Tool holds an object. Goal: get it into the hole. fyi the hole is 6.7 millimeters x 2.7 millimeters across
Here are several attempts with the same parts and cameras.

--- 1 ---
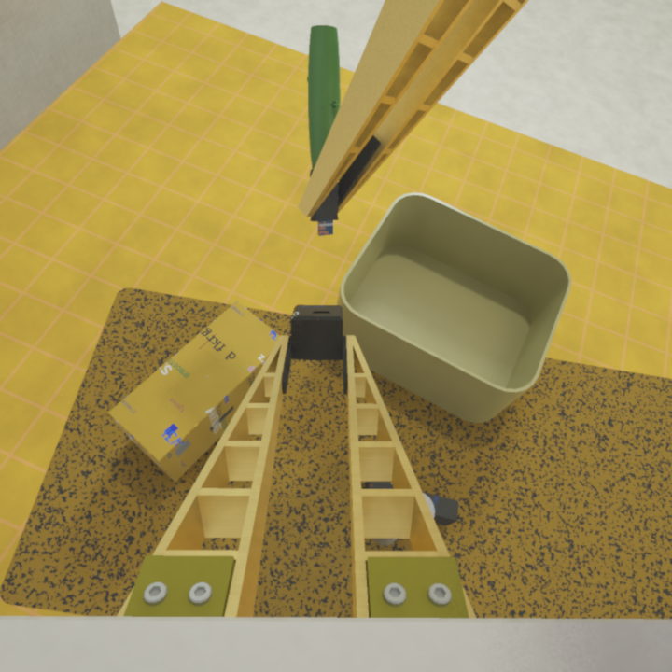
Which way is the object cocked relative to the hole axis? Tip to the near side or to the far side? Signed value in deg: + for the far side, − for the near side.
0

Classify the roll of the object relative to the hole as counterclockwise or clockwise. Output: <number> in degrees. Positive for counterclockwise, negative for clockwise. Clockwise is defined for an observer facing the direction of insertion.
+40

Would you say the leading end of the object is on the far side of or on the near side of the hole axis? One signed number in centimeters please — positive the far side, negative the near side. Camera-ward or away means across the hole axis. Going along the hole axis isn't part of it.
+0.31

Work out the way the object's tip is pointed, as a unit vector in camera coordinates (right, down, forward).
[0.00, 0.95, 0.32]

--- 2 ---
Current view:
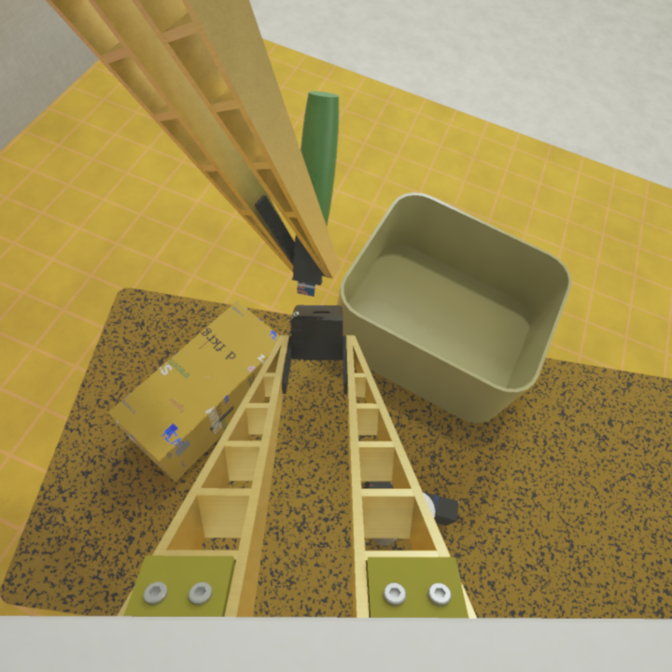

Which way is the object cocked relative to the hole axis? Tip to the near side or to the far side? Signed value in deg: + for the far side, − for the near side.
+15

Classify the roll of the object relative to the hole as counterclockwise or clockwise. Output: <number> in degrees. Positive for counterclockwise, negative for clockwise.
-11

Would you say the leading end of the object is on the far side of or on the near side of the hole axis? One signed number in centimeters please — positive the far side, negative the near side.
-0.54

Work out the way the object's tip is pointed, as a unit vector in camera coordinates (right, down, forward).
[-0.11, 0.82, 0.56]

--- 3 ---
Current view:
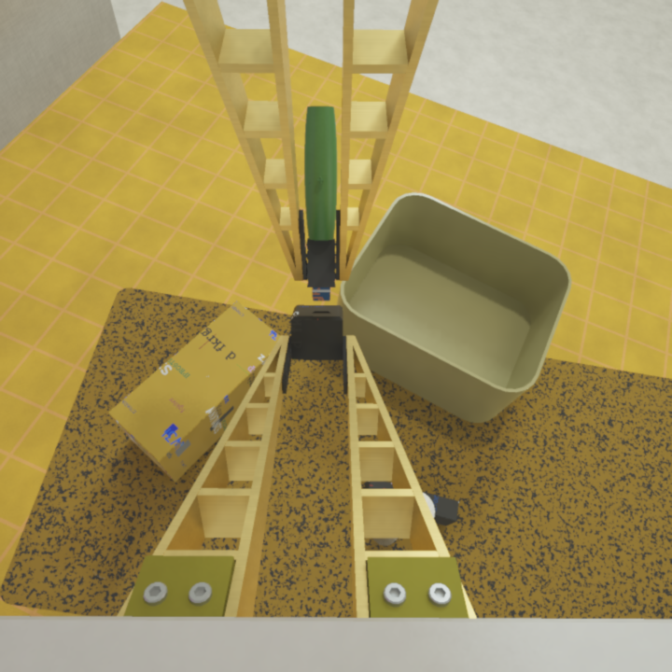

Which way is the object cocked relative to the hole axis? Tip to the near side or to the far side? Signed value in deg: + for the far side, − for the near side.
0

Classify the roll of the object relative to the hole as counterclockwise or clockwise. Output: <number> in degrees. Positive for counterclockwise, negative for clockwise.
0

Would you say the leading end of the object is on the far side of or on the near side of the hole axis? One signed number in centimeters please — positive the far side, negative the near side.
0.00

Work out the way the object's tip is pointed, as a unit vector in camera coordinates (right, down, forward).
[0.00, 0.95, 0.32]

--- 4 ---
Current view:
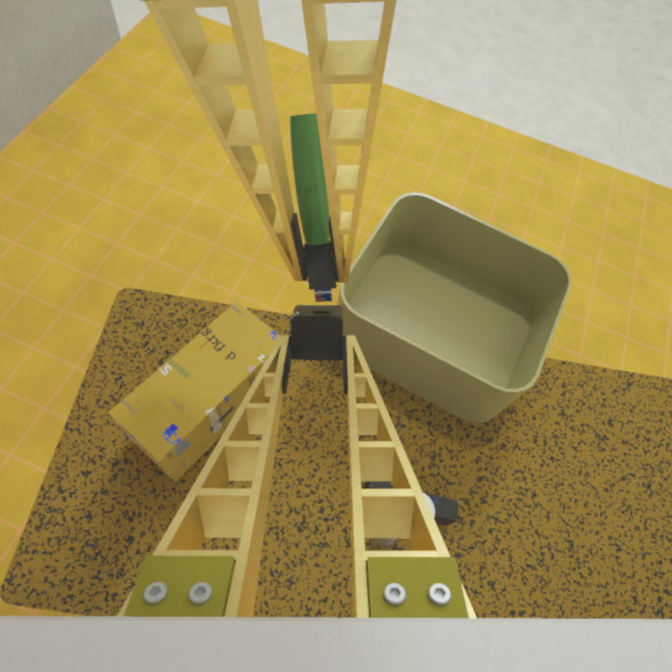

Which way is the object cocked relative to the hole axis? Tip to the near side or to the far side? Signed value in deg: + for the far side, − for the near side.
+3

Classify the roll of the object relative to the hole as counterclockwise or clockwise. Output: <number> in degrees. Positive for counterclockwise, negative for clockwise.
-7

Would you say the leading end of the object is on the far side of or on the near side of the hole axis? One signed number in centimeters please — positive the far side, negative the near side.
+0.51

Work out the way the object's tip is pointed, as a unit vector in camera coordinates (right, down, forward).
[0.10, 0.92, 0.38]

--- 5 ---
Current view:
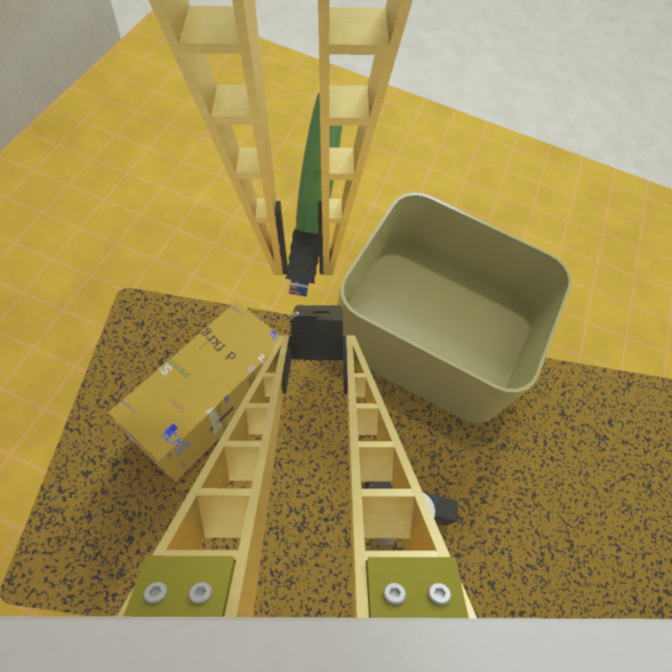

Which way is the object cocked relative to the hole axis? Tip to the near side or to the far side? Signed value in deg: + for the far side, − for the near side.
-2

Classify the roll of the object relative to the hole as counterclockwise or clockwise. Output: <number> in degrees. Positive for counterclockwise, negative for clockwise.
0

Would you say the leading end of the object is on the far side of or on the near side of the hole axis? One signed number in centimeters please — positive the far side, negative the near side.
-0.66

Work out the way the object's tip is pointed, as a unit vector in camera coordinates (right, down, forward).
[-0.18, 0.94, 0.28]

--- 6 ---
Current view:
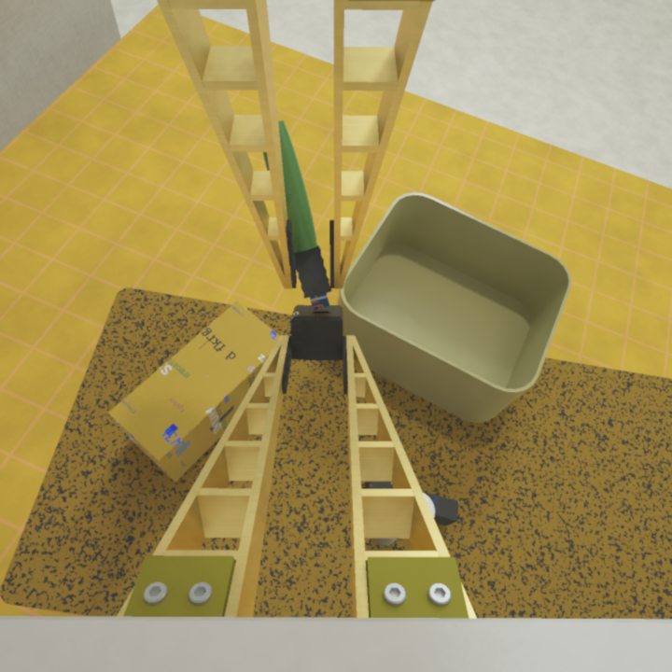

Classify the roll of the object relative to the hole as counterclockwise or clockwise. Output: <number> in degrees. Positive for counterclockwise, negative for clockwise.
0

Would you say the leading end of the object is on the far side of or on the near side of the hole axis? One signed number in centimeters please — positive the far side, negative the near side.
+0.13

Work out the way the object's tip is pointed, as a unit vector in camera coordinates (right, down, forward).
[0.25, 0.92, 0.32]

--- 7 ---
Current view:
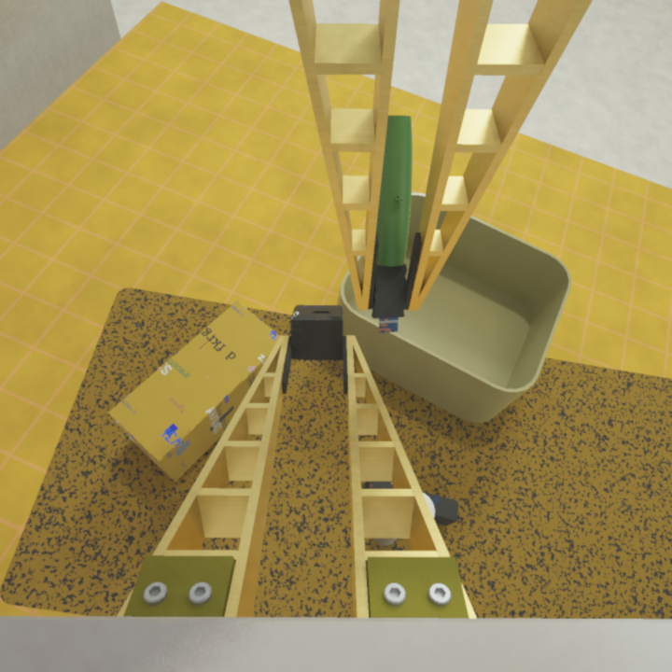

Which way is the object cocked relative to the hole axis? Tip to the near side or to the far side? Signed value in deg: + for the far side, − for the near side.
0

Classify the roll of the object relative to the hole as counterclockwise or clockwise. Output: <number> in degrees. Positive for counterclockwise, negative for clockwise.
+12

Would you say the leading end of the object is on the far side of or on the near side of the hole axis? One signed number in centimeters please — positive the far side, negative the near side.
-2.13

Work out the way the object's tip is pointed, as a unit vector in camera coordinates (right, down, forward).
[0.00, 0.95, 0.32]
